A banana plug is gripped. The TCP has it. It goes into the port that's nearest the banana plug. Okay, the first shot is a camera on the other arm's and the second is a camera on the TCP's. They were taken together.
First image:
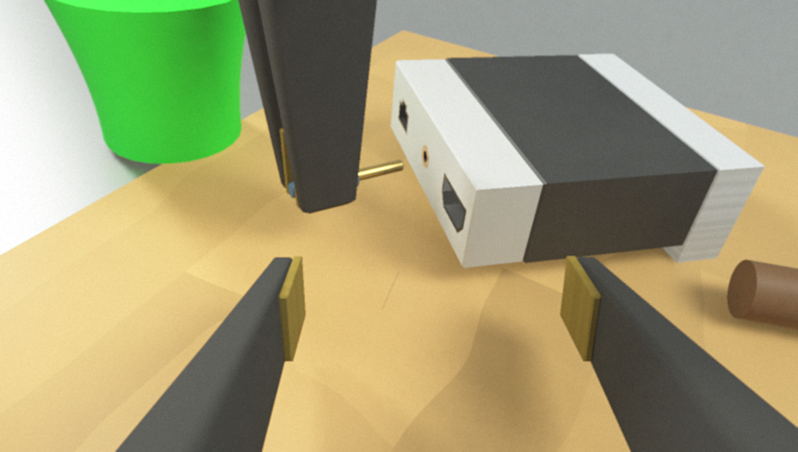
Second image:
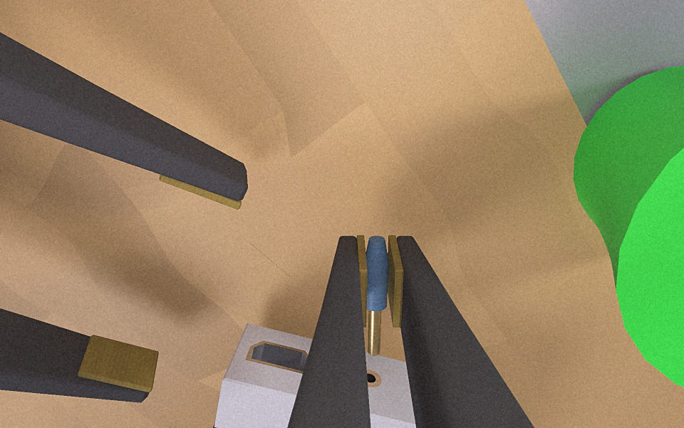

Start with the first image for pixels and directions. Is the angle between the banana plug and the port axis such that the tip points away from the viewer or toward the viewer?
Away
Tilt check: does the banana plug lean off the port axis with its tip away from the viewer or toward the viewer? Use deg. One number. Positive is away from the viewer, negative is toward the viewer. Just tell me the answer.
10
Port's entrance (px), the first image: [425, 156]
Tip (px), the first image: [402, 164]
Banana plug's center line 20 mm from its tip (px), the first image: [349, 177]
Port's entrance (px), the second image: [369, 378]
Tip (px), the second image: [373, 353]
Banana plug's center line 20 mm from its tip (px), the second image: [375, 299]
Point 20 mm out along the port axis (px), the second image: [385, 329]
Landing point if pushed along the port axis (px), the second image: [367, 372]
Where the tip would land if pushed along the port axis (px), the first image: [425, 163]
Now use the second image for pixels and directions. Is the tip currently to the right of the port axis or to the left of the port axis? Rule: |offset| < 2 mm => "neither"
neither
